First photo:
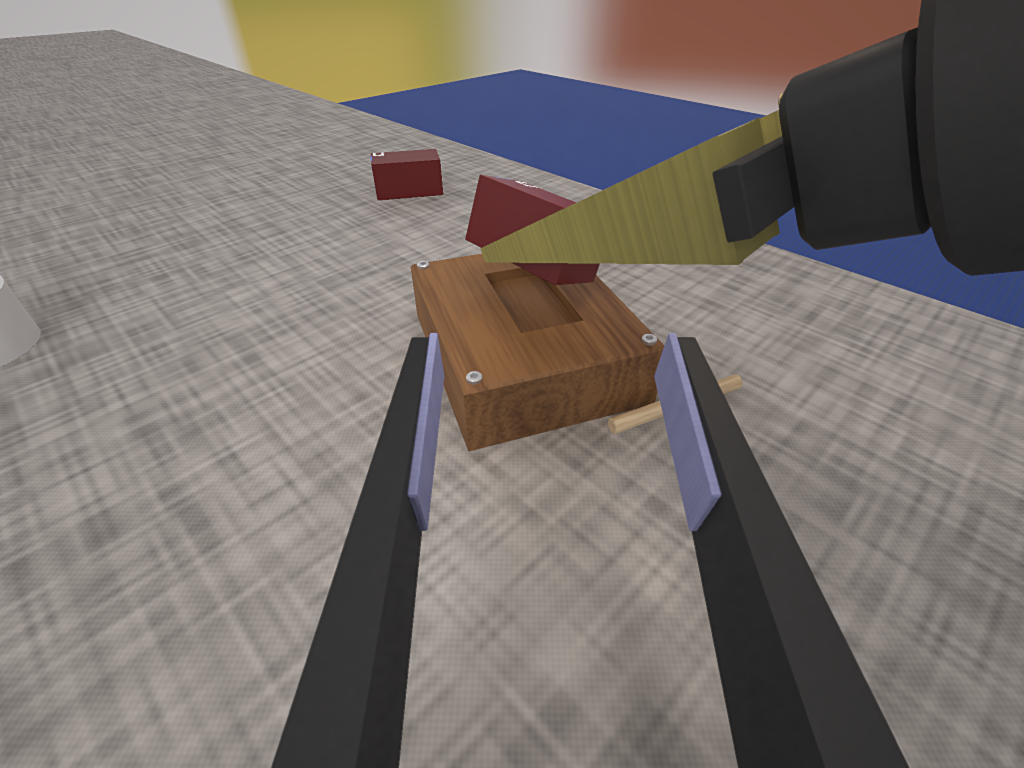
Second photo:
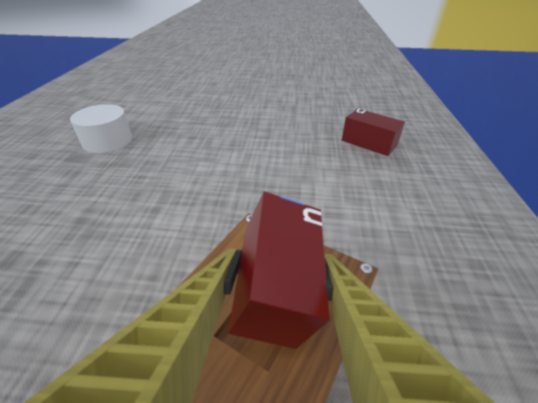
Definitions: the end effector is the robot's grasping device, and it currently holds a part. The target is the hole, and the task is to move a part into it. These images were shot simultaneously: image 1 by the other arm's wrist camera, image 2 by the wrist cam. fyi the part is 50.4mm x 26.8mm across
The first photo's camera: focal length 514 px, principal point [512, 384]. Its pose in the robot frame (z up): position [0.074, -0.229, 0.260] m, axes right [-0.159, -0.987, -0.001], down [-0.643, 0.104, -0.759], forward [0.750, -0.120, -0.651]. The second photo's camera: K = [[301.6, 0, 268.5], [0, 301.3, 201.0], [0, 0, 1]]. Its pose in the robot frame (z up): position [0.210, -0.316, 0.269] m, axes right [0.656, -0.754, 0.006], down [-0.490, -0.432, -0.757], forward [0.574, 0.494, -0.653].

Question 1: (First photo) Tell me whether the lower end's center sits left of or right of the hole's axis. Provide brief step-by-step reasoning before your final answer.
Lower end at [528, 260], hole at [530, 295]
Gap along the axis ≈ 17.4 mm
Pushed straight in, it lands at [527, 297]
Its miss has a component of 3.4 px left
Scale that way ≈ 2.27 px/mm
Offset = 3.4 / 2.27 = 1.5 mm
Answer: left

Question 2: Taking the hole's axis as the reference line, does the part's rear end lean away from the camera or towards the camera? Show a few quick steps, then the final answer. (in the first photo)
If it were straight, the part would be seen about 63° from end-on
It's seen about 77° from end-on
Its rear end leans 77 - 63 = 14° away from the camera, so its lower end points towards the camera
Answer: away

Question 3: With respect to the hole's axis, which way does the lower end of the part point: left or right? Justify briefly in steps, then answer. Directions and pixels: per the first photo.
Lower end at [528, 260]
20 mm back along its center line: [542, 212]
If it were straight, that would be at [529, 214]
The difference has a component of 12.8 px right
At about 2.52 px/mm, that's 12.8 / 2.52 = 5.1 mm
Its rear end leans asin(5.1 / 20) = 15° that way, so its lower end points left
Answer: left

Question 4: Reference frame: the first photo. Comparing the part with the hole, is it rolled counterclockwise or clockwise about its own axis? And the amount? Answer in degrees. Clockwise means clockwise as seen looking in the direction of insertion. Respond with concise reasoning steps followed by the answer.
Across its lower end, its midline runs from [486, 240] to [575, 284]
Matched to the hole, that would run from [507, 243] to [552, 282]
So it's rolled about 27° counterclockwise
Answer: counterclockwise, 27 degrees
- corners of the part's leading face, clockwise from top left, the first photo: [464, 239], [506, 241], [593, 282], [555, 285]
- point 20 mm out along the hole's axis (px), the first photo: [532, 253]
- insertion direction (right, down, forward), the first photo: [0.00, 0.76, 0.65]
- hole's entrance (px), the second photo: [271, 304]
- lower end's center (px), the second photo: [267, 282]
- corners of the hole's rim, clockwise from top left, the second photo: [273, 255], [321, 277], [268, 372], [213, 335]
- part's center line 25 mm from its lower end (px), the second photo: [290, 248]
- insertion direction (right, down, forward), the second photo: [-0.01, 0.76, 0.65]
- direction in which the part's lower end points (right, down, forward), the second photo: [-0.34, 0.67, 0.66]
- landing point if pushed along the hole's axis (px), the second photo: [267, 303]

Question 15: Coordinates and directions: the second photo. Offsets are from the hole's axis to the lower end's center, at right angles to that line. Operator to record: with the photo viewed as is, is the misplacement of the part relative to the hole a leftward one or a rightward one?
Leftward

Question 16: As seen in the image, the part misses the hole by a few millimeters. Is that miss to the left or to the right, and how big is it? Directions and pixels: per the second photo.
To the left, 1.9 mm
